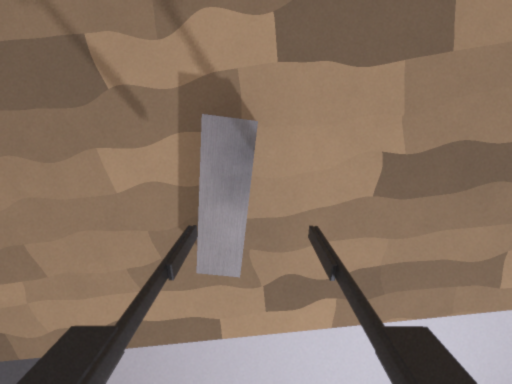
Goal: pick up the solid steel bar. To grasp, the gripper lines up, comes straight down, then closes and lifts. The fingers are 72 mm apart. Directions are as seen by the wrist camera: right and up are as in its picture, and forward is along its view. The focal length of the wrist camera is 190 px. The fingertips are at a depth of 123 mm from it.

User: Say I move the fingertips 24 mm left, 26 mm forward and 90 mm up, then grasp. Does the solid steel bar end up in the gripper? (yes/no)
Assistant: no
